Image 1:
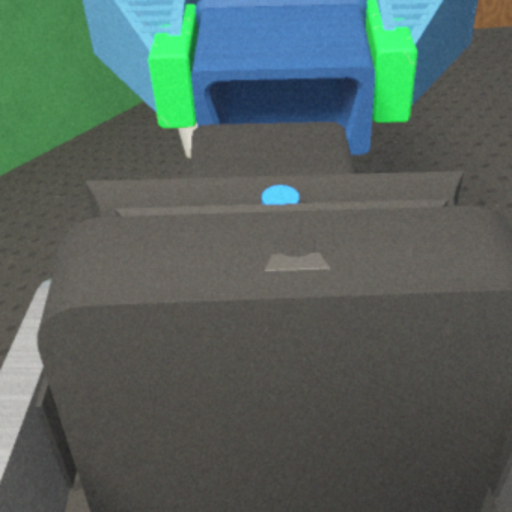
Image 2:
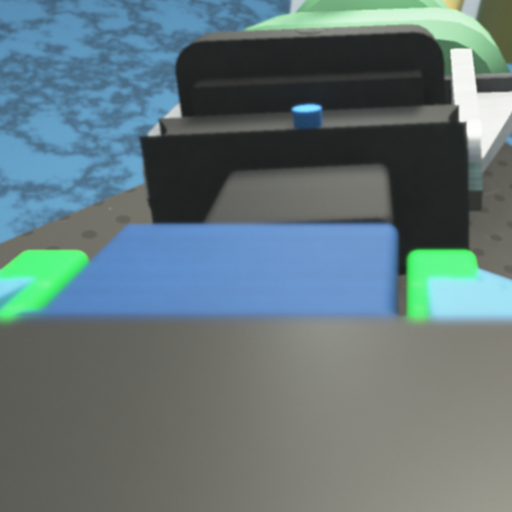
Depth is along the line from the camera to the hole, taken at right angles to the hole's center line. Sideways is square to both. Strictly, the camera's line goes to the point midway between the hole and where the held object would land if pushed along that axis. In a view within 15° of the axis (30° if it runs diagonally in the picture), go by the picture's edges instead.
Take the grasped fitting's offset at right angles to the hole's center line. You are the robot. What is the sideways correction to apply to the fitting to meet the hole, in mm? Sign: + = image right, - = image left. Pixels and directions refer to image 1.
+3.0 mm

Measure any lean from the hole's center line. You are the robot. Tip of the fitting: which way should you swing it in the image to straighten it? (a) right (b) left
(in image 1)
a

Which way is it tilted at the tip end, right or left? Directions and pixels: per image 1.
left

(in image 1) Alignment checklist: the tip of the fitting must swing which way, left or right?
right

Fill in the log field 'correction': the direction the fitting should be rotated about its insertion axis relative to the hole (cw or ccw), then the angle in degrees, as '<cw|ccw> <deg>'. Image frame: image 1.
ccw 2

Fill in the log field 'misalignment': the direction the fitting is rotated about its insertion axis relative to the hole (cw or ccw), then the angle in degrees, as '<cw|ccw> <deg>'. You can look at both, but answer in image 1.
cw 2
